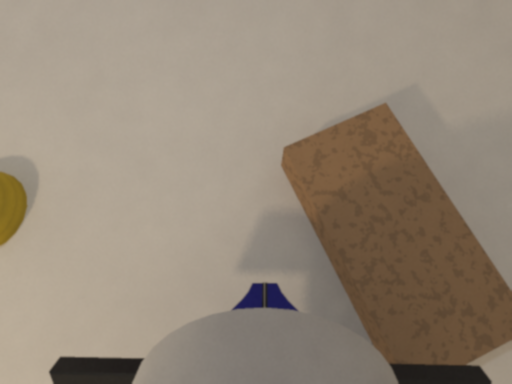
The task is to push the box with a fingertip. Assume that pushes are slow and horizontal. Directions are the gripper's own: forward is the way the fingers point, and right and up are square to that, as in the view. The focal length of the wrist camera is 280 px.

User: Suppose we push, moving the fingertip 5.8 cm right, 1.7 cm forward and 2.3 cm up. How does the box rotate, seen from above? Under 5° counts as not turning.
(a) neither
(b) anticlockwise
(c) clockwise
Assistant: a
